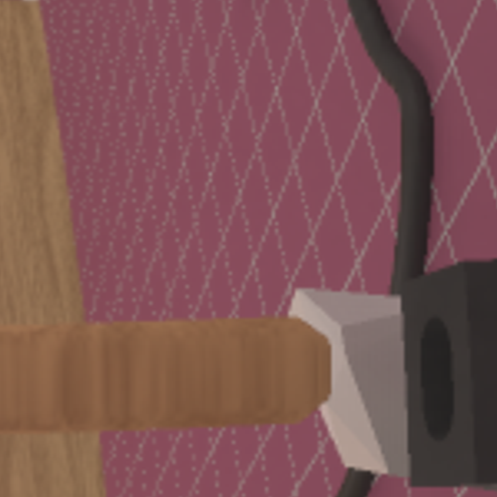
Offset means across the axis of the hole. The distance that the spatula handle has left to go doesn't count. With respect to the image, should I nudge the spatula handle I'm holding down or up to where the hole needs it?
down
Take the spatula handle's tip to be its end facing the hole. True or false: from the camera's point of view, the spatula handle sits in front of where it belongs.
False
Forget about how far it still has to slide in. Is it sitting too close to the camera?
No
